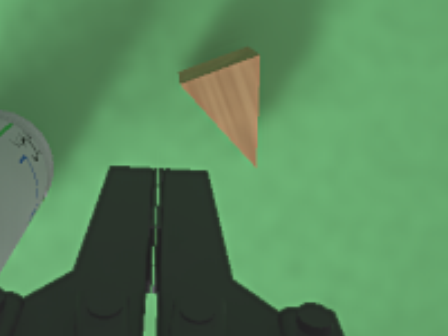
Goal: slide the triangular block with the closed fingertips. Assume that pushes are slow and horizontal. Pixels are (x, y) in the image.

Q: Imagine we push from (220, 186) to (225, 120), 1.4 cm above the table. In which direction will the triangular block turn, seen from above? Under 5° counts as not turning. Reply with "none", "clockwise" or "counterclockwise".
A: counterclockwise
